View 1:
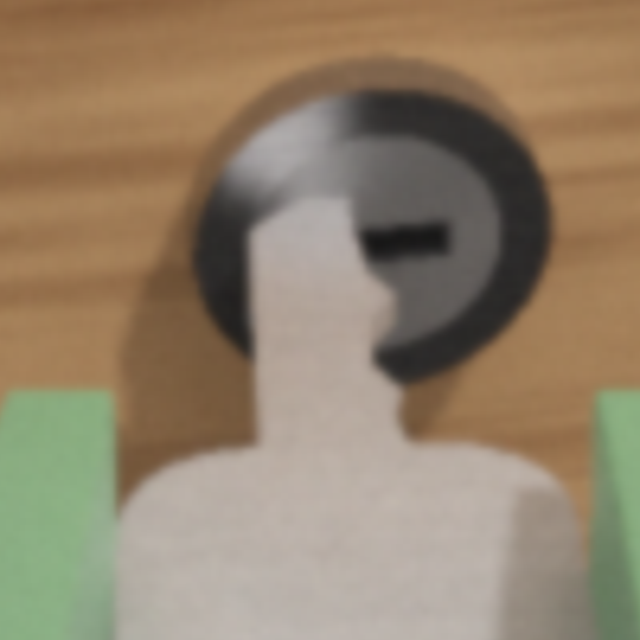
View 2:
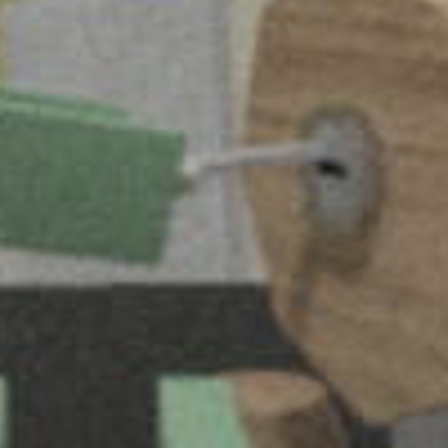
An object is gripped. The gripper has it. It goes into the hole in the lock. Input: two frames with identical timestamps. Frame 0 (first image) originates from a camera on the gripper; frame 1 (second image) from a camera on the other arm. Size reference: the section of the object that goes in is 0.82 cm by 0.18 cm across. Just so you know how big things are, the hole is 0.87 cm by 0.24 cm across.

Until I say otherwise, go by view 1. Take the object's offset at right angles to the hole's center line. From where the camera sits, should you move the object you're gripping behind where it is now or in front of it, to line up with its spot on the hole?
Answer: Behind
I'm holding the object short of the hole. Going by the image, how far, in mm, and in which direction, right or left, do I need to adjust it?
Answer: 2.2 mm, right
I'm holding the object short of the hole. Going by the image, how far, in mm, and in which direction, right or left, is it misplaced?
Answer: 2.2 mm, left
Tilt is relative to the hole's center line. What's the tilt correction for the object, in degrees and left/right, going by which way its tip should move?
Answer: 6° left
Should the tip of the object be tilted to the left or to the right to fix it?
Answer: The tip should be tilted to the left.
